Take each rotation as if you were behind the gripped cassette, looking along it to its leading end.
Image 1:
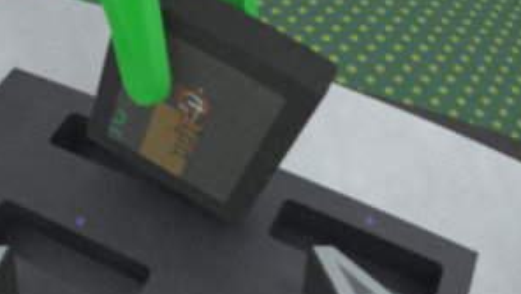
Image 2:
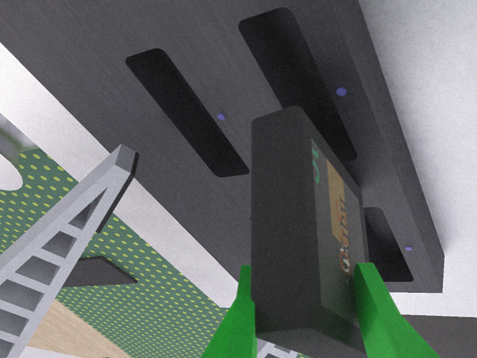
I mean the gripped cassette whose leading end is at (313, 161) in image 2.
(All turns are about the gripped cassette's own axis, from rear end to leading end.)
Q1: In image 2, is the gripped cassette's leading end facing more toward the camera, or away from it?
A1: Away
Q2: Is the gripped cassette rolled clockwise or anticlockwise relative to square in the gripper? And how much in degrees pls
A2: 27° anticlockwise
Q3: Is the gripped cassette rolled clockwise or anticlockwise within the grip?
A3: Anticlockwise
